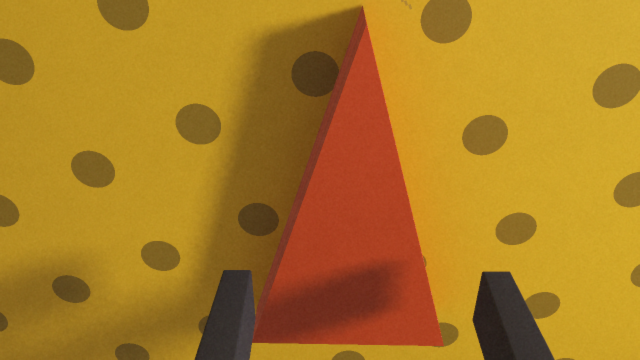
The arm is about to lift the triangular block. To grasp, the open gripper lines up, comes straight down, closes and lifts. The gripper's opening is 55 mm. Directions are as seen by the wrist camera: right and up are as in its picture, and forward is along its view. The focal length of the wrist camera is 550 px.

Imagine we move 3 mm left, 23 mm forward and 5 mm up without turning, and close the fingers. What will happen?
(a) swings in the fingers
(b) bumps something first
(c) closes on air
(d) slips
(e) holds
e
